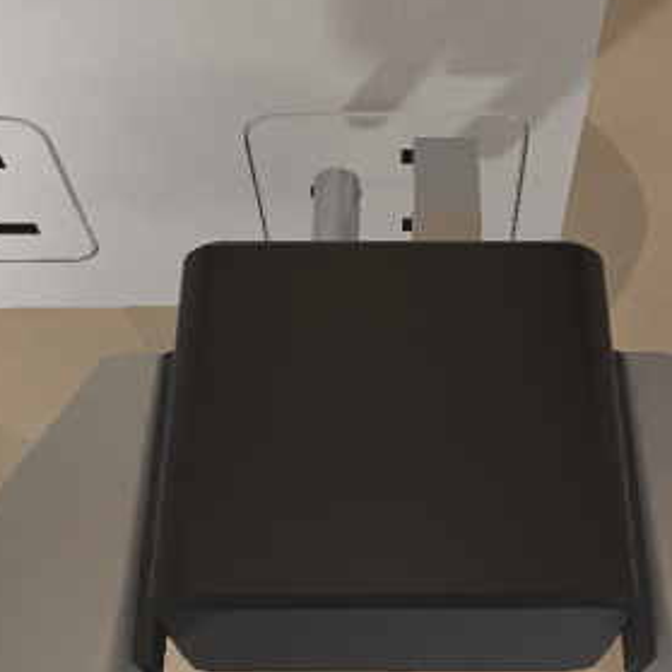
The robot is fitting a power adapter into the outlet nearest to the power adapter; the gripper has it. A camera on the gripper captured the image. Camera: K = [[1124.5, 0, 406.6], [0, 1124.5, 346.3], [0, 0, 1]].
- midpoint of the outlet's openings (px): (388, 192)
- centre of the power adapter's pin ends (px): (393, 178)
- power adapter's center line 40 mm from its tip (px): (394, 548)
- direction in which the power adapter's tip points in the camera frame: [-0.01, -0.88, 0.48]
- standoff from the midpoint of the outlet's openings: 4 mm
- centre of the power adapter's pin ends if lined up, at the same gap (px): (388, 221)
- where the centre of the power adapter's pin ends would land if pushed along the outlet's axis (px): (393, 147)
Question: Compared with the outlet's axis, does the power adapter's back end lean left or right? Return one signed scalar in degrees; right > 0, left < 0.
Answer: 0.0
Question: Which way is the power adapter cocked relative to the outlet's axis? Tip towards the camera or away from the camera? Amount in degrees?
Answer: 0.0°
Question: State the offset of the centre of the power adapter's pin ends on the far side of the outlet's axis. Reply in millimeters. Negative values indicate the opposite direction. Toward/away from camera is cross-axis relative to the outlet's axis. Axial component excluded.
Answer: -8
